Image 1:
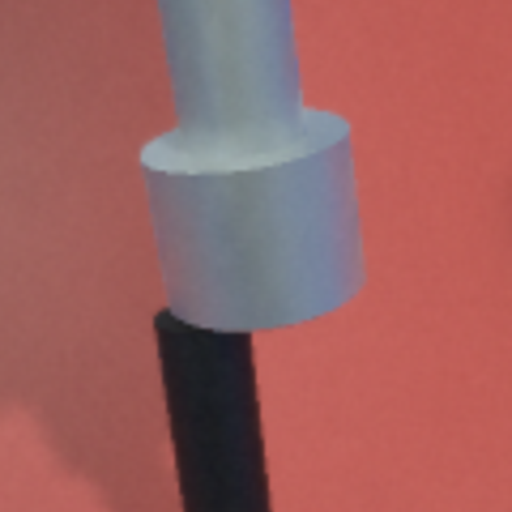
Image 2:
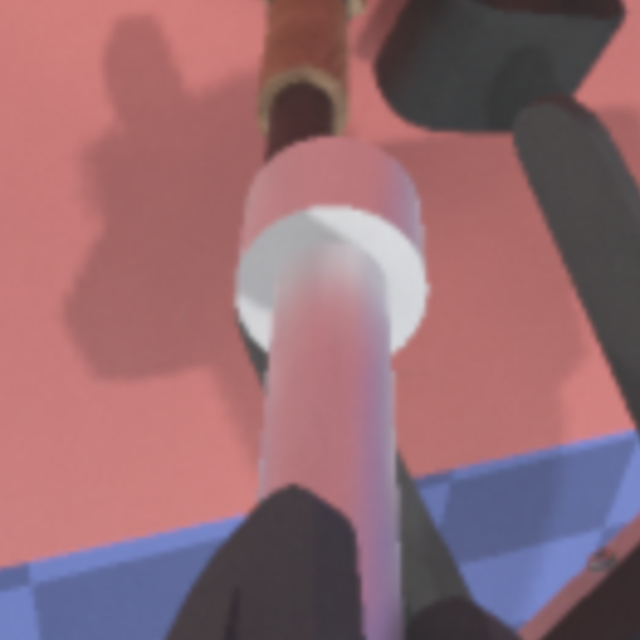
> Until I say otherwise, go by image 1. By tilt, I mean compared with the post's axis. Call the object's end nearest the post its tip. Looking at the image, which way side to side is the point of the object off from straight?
Right

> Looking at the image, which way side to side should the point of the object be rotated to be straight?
Left

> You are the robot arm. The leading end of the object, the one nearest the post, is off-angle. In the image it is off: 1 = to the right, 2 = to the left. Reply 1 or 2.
1

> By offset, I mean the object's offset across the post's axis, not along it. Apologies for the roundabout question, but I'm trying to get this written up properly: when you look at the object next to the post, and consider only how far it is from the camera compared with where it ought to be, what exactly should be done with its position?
Move it closer to the camera

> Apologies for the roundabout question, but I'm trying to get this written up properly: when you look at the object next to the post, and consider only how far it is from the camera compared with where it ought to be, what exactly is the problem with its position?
It's too far from the camera

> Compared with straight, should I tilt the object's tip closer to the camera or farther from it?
Closer to the camera.

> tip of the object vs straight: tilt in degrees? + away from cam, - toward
+3.2°

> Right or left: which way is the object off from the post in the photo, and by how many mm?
Right, 6.4 mm
